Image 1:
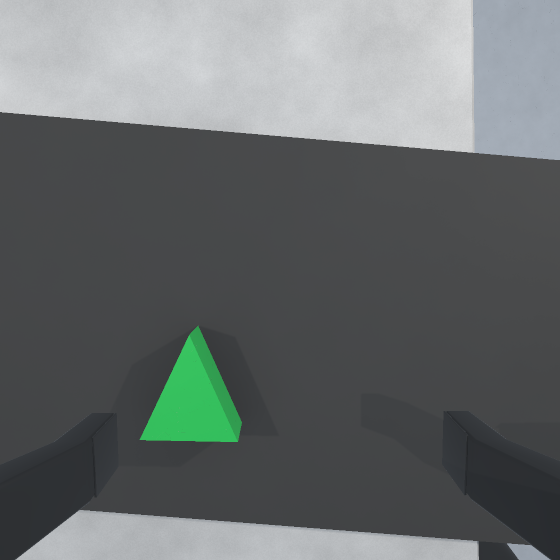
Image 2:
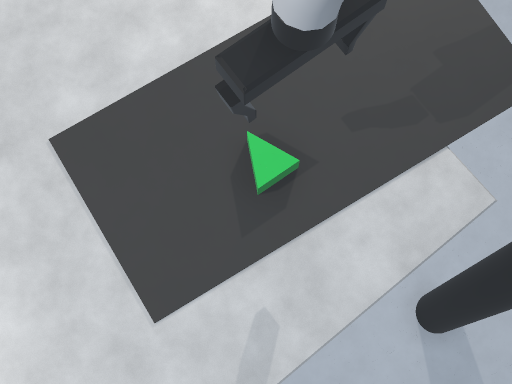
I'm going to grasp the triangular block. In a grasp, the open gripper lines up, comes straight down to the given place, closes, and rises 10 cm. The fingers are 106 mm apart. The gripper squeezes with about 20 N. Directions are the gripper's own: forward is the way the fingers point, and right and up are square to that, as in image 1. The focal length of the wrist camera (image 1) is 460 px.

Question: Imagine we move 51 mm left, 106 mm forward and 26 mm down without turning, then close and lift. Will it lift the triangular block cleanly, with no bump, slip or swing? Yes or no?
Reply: Yes

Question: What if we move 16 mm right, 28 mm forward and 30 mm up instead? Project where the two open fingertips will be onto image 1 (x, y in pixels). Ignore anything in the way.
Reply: [182, 332] and [459, 330]

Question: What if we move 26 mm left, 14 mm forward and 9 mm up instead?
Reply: [57, 400] and [356, 398]

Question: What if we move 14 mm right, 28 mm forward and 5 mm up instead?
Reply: [179, 394] and [454, 393]

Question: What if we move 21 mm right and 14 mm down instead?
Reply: [183, 481] and [505, 479]

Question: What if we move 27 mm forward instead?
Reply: [142, 409] and [417, 407]

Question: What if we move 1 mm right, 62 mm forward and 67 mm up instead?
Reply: [162, 235] and [399, 234]

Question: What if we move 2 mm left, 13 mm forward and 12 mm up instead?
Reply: [123, 390] and [424, 388]
